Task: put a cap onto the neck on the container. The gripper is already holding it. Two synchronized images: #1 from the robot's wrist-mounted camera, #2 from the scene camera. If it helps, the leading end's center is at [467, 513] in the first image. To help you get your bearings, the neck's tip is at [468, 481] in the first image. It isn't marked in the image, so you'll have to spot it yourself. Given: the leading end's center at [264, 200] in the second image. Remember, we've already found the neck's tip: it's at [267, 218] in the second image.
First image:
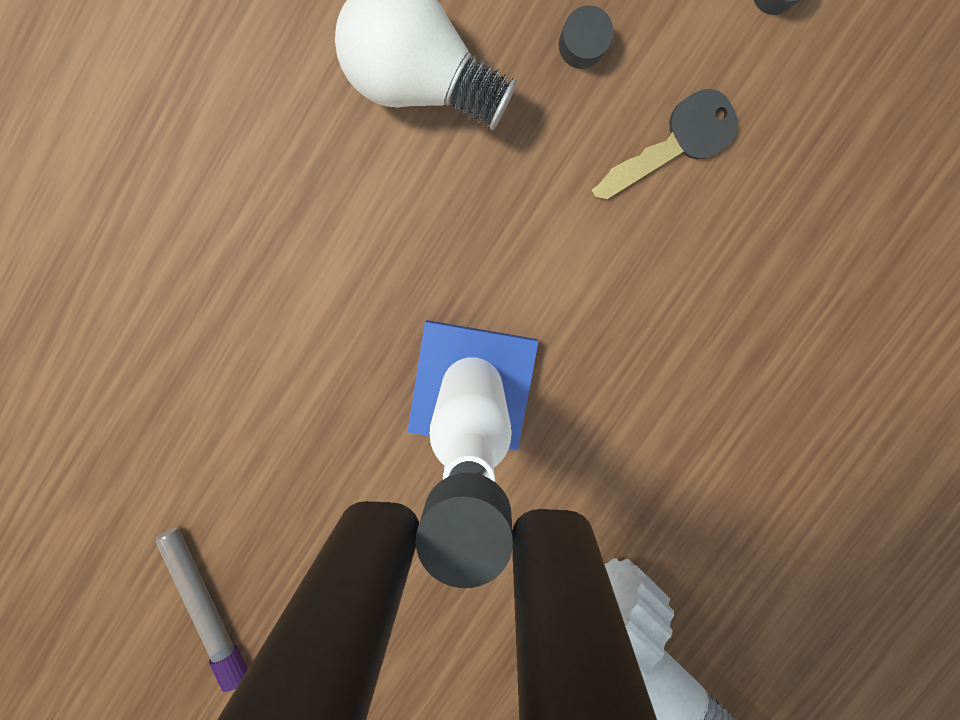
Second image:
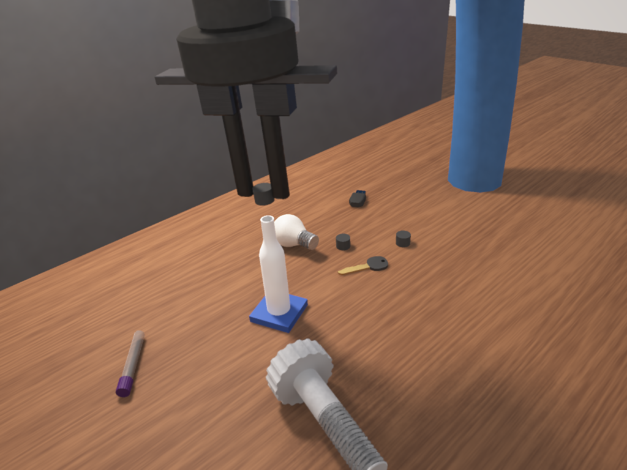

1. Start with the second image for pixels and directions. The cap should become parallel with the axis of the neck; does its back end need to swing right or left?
Right
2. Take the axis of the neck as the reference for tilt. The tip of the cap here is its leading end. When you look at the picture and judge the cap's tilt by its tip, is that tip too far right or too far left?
The tip is too far right.
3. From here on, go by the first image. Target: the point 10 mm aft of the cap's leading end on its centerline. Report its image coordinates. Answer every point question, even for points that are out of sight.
[464, 537]
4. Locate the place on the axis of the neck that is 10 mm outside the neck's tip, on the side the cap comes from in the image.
[468, 499]
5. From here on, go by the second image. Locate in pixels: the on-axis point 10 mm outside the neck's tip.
[265, 208]
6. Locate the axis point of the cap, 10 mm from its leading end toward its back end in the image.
[262, 189]
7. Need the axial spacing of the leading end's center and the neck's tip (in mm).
17 mm
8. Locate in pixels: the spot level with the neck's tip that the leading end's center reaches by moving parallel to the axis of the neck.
[267, 218]
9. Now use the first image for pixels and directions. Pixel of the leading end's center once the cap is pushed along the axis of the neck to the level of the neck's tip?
[468, 481]
